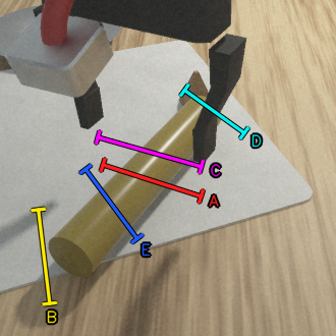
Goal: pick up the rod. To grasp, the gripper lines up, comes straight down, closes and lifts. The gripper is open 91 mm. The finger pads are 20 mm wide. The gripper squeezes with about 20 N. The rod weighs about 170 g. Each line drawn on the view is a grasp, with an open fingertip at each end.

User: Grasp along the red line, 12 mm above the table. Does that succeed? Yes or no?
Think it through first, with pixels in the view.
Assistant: Open fingertips: (102, 164) and (201, 196)
Way in: clear.
The fingers overlap it by 24 mm from their tips.
Width at the pads: 35 mm
Once gripped, the pads press on it head-on.
Weight: about 170 g
Center of mass: (147, 173), 0 mm horizontally from the middle of where it's gripped
The pads can hold that.
Answer: Yes
